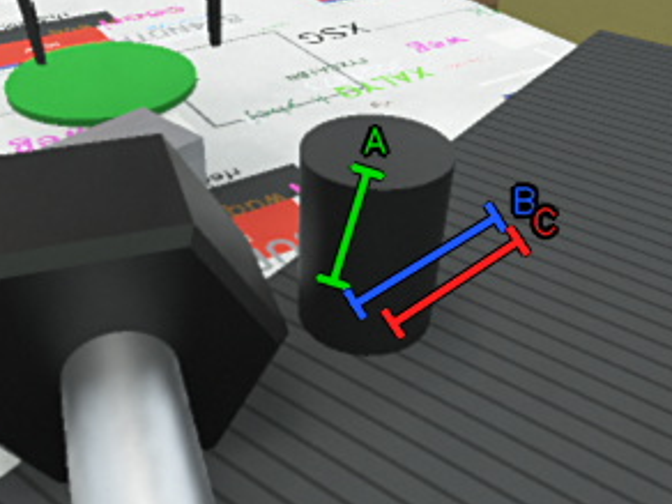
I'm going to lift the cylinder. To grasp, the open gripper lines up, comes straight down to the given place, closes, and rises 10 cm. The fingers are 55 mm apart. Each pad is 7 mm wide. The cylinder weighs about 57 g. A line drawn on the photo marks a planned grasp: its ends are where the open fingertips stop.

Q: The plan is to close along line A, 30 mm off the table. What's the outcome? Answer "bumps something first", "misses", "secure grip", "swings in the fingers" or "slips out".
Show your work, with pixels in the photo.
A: Open fingertips: (333, 282) and (367, 171)
Way in: clear.
The fingers overlap it by 23 mm from their tips.
Width at the pads: 38 mm
Once gripped, the pads press on it about 5° from head-on.
Weight: about 57 g
Center of mass: (370, 236), 5 mm horizontally from the middle of where it's gripped
The pads can hold that.
Answer: secure grip
